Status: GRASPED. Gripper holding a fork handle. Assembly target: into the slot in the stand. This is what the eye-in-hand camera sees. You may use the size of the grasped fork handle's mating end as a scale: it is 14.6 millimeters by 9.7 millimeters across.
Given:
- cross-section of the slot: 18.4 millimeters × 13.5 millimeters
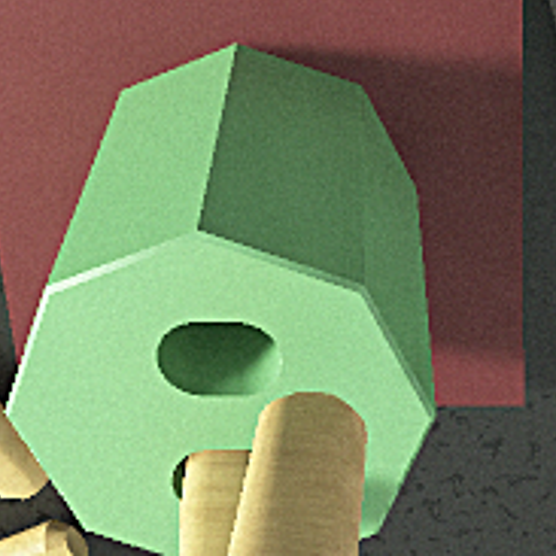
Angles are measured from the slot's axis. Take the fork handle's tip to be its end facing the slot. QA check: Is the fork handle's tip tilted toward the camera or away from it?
The tip is tilted 10° away from the camera.
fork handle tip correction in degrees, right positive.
-5
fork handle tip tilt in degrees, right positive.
5
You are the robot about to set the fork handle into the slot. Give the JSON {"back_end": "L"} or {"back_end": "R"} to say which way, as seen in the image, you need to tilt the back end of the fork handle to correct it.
{"back_end": "R"}
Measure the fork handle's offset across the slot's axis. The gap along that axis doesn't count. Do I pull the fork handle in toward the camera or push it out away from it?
Push it out away from the camera, 1.6 mm.
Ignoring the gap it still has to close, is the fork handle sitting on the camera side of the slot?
Yes
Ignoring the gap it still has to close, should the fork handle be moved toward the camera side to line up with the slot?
No
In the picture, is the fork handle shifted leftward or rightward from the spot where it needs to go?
It's shifted rightward.
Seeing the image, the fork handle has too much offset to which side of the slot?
The right
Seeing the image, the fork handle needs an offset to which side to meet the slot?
The left
